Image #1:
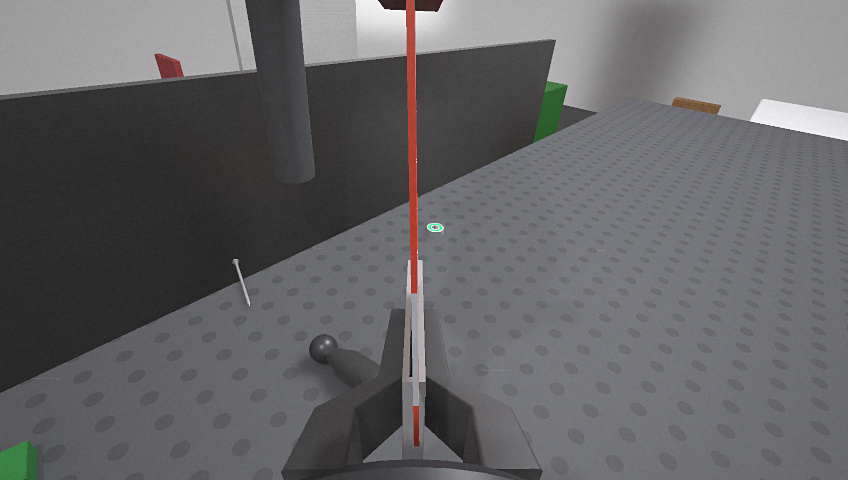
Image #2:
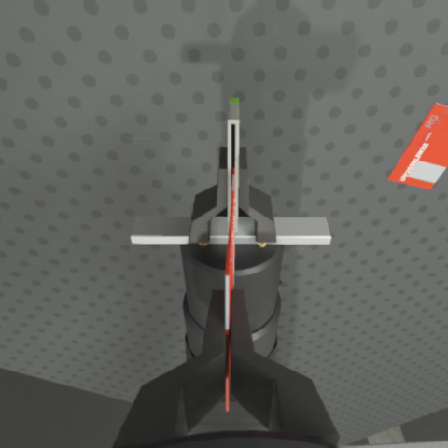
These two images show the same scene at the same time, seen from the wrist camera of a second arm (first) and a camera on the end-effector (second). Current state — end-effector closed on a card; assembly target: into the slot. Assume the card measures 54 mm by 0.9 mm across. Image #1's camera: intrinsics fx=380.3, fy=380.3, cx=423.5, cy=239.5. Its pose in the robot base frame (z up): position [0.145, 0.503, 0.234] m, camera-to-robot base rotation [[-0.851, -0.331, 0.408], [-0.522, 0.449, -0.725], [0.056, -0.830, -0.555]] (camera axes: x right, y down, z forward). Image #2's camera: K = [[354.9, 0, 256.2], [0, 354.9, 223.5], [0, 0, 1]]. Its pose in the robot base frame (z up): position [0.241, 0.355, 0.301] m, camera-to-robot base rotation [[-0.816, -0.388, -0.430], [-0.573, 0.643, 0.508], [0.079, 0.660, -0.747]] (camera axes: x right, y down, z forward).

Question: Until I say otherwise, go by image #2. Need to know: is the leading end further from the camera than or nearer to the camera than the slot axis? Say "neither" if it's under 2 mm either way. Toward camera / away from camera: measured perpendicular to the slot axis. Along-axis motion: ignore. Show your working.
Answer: Image #2: leading end at [234, 219], slot at [233, 181]
Image #1: leading end at [416, 347], slot at [414, 305]
Let g be the gap along the axis, d the offset away from image #2's camera, and s the offset to the right in image #2
s ≈ 0.6 mm
In image #2 it looks 19.1 mm out along the axis: 0.41 g + 0.91 d = 19.1
In image #1 it looks -9.6 mm out along the axis: 0.84 g - 0.55 d = -9.6
Solving: g = 1.8 mm, d = 20.2 mm
So: further
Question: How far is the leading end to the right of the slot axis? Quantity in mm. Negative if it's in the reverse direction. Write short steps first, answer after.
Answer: Leading end at [234, 219], slot at [233, 181]
Gap along the axis ≈ 1.7 mm
Pushed straight in, it lands at [234, 217]
Its miss has a component of 1.1 px to the right
Scale that way ≈ 2.02 px/mm
Offset = 1.1 / 2.02 = 0.5 mm
So: +0.5
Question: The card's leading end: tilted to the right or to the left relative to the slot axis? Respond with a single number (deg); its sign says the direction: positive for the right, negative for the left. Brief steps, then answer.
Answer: Leading end at [234, 219]
50 mm back along its center line: [230, 278]
If it were straight, that would be at [233, 284]
The difference has a component of 2.9 px to the left
At about 2.61 px/mm, that's 2.9 / 2.61 = 1.1 mm
Its tail end leans asin(1.1 / 50) = 1° that way, so its leading end points to the right
So: +1
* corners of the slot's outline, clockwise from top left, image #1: [412, 262], [418, 262], [418, 375], [409, 375]
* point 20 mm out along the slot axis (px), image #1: [415, 240]
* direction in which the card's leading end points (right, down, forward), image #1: [0.00, 0.94, 0.34]
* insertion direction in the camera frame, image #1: [-0.02, 0.92, 0.40]
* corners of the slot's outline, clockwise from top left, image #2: [231, 124], [235, 124], [234, 229], [230, 229]
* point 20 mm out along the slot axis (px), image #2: [232, 200]
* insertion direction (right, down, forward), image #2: [-0.05, -0.51, 0.86]
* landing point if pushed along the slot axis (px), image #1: [416, 353]
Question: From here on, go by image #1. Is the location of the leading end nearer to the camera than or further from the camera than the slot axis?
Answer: nearer
